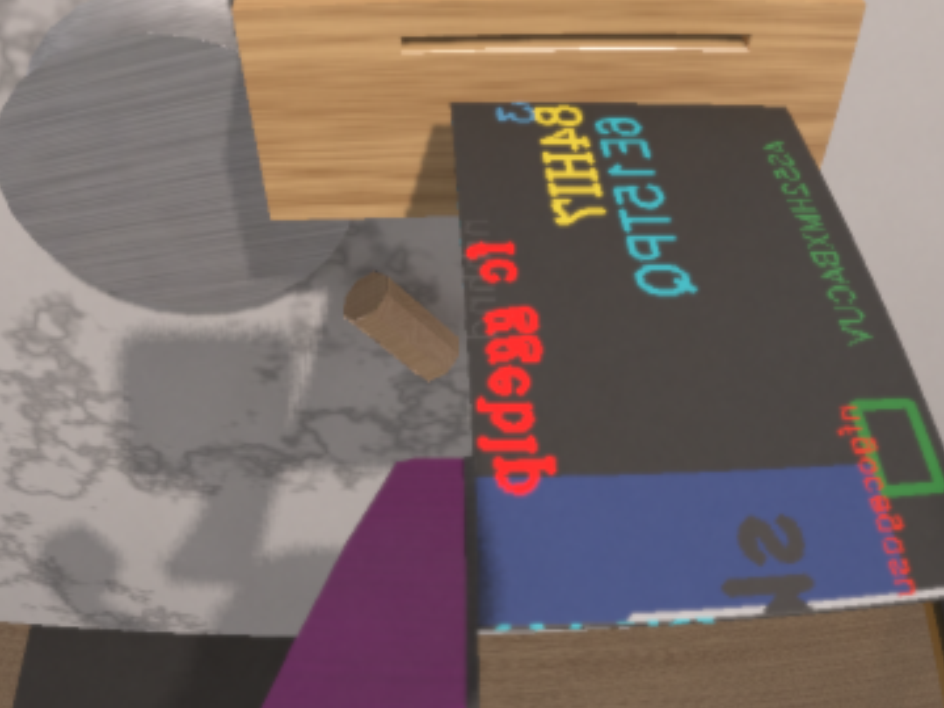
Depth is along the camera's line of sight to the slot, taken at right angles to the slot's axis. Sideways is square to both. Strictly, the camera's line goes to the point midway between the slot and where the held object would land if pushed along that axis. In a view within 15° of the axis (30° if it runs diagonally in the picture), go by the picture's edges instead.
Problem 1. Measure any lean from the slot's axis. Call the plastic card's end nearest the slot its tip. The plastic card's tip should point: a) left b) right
b
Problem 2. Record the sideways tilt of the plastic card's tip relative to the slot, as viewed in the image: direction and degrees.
Left, 2°
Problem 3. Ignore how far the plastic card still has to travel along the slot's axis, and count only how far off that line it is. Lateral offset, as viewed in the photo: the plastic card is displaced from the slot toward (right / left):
Right
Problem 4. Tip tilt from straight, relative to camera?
5° away from the camera.
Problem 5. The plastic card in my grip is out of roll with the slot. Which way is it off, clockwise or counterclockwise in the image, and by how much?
Clockwise, by 2°.
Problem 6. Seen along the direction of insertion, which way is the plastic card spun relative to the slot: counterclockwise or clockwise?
It's spun clockwise.
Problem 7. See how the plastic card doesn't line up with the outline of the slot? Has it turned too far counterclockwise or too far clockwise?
clockwise
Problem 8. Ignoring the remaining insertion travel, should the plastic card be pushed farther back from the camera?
No.
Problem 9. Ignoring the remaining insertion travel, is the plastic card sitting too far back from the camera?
Yes.
